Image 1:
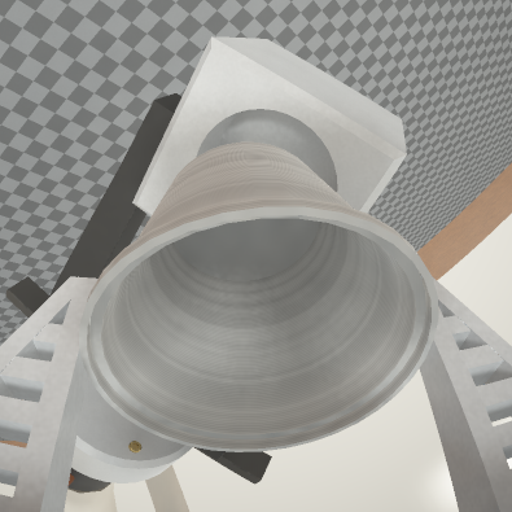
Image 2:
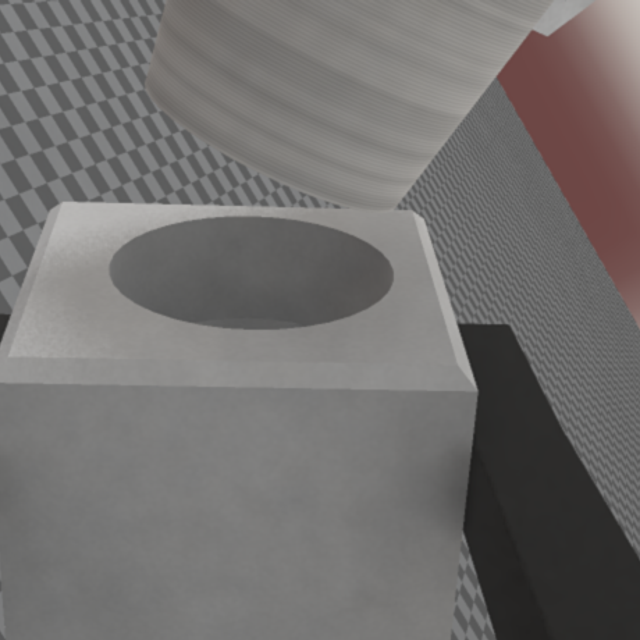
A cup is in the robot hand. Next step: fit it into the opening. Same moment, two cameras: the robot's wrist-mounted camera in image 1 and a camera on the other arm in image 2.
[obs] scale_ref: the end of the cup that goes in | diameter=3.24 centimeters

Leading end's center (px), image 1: (244, 218)
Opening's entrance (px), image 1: (262, 183)
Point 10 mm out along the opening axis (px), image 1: (249, 197)
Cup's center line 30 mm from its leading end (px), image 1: (258, 323)
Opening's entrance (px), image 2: (252, 267)
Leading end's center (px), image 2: (273, 142)
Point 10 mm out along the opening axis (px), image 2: (254, 190)
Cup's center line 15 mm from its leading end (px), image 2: (330, 25)
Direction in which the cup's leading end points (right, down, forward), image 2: [-0.44, 0.83, 0.34]
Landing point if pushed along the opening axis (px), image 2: (269, 272)
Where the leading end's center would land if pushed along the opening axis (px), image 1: (267, 192)
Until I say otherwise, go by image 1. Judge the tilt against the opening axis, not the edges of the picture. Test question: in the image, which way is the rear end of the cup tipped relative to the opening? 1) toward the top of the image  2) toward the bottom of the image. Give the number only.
2
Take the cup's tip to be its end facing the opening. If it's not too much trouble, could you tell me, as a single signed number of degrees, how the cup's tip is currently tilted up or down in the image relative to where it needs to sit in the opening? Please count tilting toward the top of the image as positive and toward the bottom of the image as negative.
+8°
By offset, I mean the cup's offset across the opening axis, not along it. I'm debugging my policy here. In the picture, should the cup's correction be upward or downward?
Upward
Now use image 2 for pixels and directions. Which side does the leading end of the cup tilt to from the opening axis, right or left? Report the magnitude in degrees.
Left, 24°
